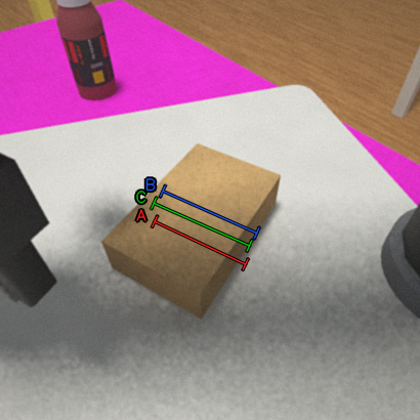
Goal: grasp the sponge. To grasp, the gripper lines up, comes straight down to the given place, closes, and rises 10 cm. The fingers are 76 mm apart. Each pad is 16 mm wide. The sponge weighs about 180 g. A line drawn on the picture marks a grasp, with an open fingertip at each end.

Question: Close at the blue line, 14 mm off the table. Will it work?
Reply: Yes
